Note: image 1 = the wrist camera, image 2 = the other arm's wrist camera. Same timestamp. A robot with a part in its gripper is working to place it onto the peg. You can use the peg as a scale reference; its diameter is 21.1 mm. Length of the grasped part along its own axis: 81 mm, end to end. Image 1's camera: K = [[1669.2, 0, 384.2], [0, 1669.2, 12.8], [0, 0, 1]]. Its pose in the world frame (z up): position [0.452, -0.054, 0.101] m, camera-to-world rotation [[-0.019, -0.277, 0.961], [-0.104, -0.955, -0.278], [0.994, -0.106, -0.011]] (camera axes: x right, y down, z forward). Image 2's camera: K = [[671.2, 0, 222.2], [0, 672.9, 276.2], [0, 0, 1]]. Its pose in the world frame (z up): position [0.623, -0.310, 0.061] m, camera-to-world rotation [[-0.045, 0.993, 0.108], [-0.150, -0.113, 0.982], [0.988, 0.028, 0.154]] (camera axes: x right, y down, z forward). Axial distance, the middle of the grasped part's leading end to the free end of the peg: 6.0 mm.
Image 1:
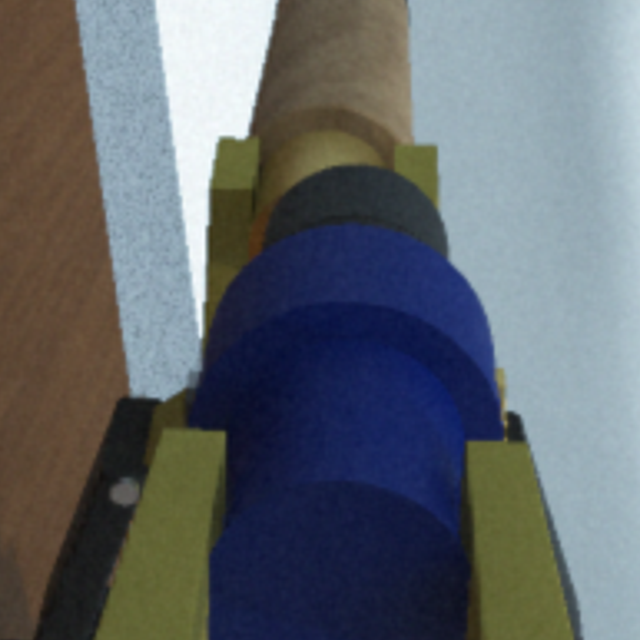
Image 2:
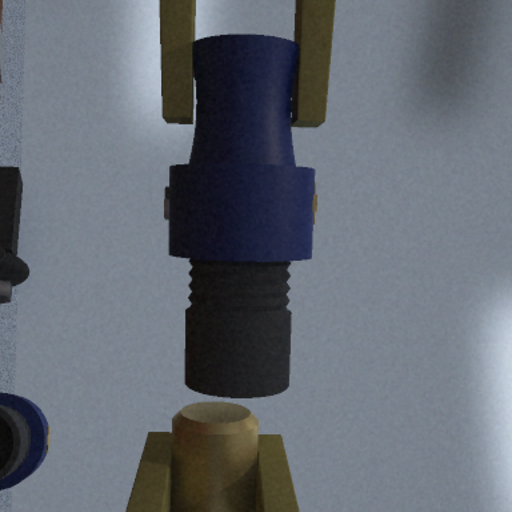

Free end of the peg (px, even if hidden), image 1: (320, 257)
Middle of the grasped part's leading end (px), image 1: (355, 250)
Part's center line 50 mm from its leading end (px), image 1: (346, 433)
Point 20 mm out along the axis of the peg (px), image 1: (314, 320)
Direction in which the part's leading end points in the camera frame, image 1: [0.00, -0.27, 0.96]
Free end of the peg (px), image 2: (215, 411)
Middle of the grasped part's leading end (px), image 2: (236, 383)
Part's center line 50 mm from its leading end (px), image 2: (241, 180)
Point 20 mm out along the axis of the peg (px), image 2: (217, 330)
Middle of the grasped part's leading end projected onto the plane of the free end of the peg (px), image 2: (236, 407)
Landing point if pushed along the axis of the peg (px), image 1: (356, 232)
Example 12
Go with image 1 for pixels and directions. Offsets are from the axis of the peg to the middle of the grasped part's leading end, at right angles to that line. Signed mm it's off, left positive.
-5.0 mm
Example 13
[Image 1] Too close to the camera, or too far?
Too close.
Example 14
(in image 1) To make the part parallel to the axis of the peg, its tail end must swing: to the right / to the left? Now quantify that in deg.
0°
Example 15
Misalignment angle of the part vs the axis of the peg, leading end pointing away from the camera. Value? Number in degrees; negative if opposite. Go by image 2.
0
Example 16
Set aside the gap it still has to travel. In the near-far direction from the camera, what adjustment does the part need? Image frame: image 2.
Move it nearer the camera.
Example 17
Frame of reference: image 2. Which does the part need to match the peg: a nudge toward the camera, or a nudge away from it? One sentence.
It needs a nudge toward the camera.
